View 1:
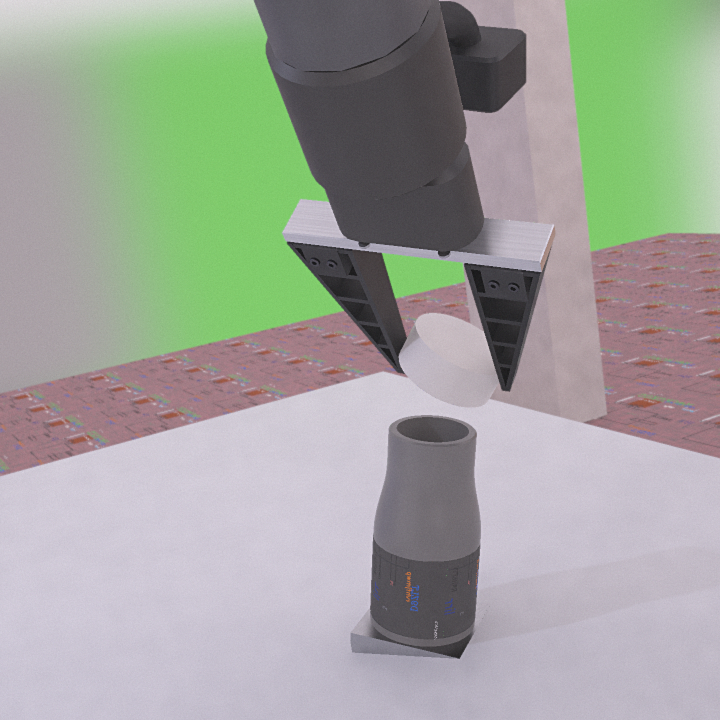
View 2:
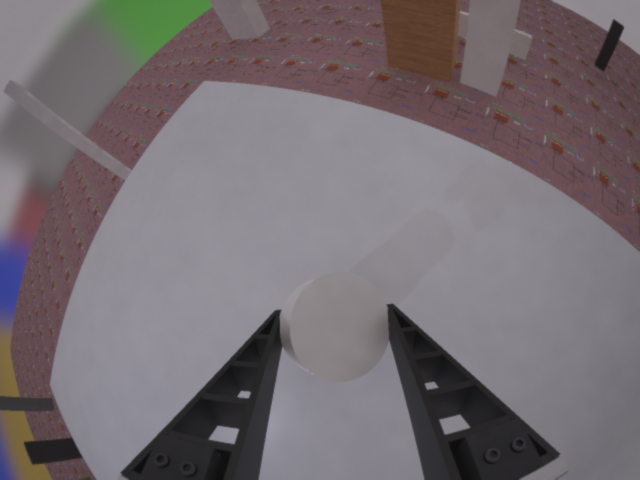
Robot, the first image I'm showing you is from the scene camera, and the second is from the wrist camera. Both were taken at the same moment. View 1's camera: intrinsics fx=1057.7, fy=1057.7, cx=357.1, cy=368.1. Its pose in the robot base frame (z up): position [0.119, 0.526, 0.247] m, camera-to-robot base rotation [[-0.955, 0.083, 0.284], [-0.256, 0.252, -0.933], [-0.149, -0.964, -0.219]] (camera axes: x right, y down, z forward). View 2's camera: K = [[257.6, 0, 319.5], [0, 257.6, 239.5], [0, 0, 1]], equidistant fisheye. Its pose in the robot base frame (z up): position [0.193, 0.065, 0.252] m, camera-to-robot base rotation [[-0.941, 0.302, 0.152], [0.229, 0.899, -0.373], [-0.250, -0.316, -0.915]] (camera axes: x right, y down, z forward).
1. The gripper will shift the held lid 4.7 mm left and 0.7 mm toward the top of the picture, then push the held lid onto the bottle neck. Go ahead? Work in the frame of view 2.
Not yet. Swing the held lid's rear end 25° left and 2° toward the top of the picture, pivoting on its leading end. Then make that move, and slide it straight on.

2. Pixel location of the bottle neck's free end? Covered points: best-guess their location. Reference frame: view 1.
(432, 429)

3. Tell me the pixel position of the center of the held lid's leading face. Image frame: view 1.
(444, 375)

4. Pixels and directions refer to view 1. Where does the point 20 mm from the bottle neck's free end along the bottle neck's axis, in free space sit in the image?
(434, 389)

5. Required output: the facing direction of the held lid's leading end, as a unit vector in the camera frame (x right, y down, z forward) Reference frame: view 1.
[-0.39, 0.79, 0.48]

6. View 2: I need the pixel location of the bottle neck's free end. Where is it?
(320, 326)

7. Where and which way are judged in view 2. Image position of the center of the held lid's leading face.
(326, 326)

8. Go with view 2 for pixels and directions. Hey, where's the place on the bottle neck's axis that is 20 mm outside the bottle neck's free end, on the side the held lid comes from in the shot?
(317, 325)

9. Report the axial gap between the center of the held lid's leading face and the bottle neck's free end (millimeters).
27.6

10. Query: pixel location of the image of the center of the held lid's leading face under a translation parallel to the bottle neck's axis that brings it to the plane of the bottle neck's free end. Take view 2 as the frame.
(328, 327)

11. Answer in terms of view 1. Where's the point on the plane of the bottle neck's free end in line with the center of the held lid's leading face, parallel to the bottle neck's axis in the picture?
(441, 431)

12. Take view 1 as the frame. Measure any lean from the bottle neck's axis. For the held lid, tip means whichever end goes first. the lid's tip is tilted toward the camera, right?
no

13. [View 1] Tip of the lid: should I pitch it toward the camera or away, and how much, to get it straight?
Toward, 12°
